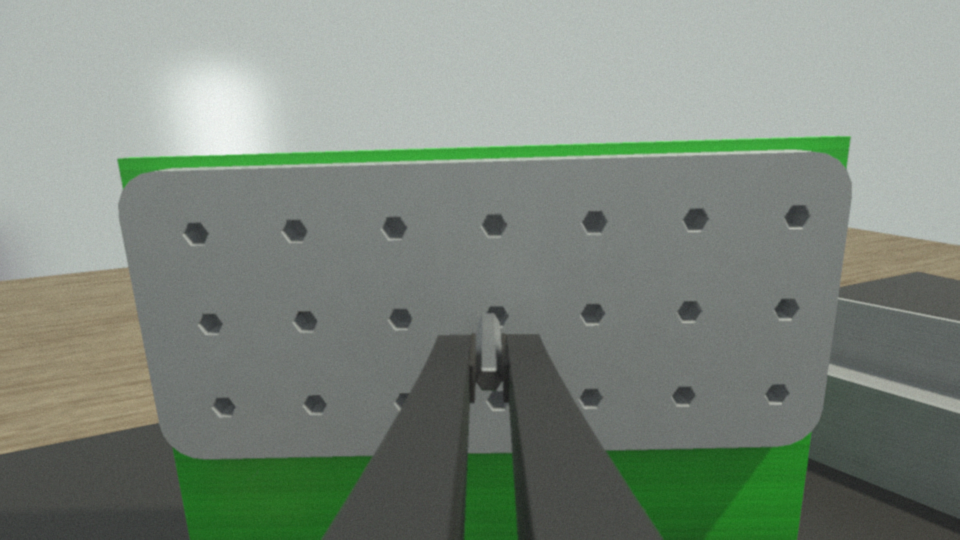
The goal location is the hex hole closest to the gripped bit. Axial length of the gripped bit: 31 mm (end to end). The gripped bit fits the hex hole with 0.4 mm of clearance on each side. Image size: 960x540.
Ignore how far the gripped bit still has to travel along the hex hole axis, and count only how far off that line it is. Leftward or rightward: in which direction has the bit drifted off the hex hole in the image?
Leftward
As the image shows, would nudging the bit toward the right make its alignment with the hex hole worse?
No
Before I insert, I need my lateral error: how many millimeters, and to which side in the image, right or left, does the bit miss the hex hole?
2.0 mm, left
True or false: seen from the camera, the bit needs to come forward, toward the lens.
False
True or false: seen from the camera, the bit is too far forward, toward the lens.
True
